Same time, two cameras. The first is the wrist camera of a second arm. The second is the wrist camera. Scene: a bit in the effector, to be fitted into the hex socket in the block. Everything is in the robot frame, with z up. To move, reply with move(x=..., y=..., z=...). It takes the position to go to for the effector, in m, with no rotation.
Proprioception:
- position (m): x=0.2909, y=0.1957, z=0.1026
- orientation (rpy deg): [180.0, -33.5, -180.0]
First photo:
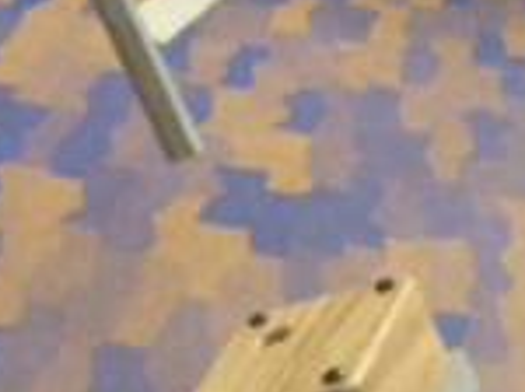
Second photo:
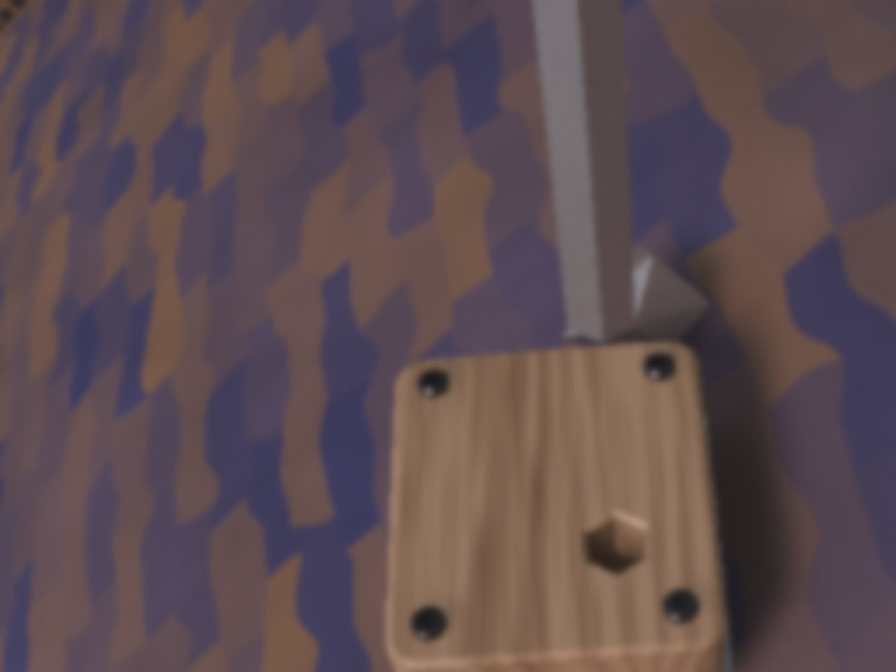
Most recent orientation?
[180.0, -33.5, -180.0]
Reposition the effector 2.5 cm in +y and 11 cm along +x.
move(x=0.4009, y=0.2207, z=0.1026)
